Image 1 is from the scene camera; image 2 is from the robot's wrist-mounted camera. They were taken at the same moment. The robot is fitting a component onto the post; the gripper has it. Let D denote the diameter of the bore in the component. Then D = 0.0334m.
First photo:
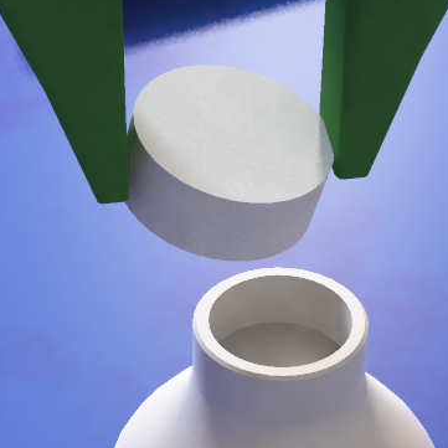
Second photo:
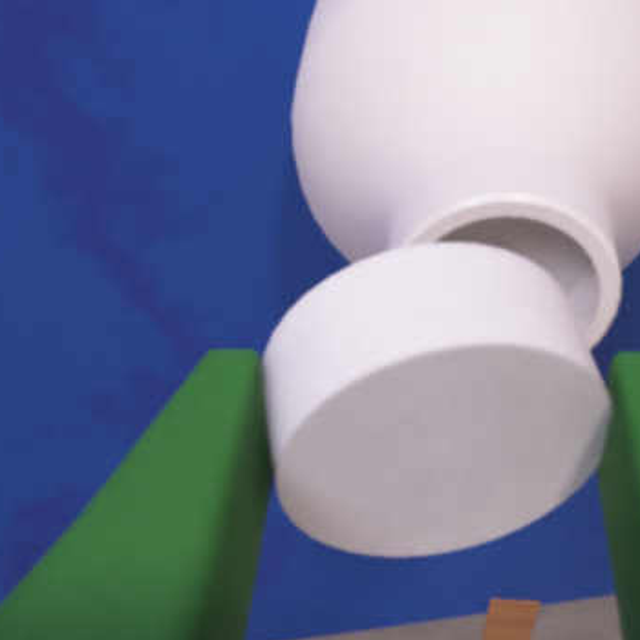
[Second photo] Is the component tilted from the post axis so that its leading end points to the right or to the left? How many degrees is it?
12 degrees left

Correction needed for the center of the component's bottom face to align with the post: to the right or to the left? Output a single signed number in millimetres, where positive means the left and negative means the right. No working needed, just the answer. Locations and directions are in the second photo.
-10.6

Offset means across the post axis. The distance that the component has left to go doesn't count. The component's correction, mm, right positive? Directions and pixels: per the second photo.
10.6 mm

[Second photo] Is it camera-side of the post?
Yes.

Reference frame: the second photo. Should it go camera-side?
No.

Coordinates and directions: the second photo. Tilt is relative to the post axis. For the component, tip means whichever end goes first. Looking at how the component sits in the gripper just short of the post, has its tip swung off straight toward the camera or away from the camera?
Its tip has swung 8° toward the camera.

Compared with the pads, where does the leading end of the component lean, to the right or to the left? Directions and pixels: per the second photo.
Left
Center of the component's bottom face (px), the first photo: (214, 191)
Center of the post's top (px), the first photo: (280, 319)
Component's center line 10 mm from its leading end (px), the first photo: (228, 150)
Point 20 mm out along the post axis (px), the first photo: (283, 235)
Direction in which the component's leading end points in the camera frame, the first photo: [-0.18, 0.66, 0.73]
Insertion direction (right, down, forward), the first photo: [0.05, 0.75, 0.66]
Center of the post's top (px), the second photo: (503, 299)
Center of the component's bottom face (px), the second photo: (421, 364)
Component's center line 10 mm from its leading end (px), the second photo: (439, 431)
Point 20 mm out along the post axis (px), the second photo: (510, 396)
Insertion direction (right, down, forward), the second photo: [0.00, -0.71, 0.71]
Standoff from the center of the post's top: 24.7 mm
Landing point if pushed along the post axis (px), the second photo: (424, 243)
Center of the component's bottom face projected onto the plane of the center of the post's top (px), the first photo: (214, 295)
